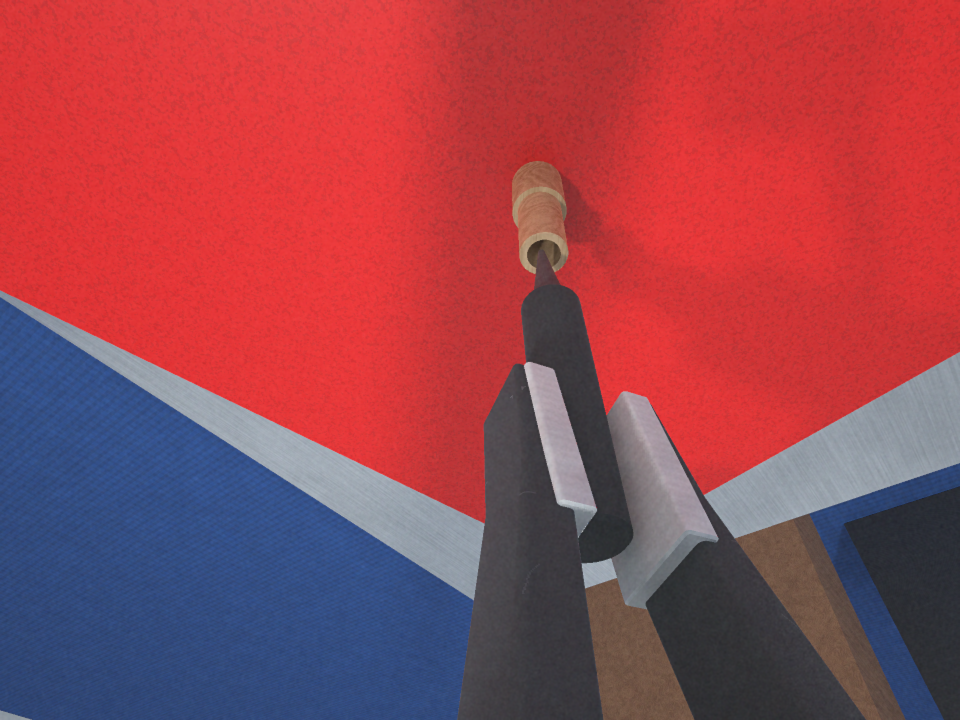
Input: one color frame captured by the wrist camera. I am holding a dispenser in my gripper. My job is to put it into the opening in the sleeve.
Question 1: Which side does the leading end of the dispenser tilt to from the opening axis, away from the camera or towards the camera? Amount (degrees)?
1° towards
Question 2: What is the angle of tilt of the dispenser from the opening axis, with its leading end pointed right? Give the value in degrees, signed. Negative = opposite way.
-2
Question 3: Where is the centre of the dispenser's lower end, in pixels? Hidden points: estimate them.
(541, 252)
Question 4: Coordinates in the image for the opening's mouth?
(543, 254)
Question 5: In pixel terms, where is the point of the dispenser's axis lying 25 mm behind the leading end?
(548, 294)
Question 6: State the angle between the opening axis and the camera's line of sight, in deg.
31
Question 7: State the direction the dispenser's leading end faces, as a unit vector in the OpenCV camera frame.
[-0.01, -0.67, 0.74]
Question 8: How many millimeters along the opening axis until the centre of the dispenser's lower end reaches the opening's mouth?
4.0 mm
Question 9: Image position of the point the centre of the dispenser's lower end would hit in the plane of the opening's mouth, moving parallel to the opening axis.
(540, 246)
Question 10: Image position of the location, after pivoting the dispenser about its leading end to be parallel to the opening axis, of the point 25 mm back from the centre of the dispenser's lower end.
(545, 293)
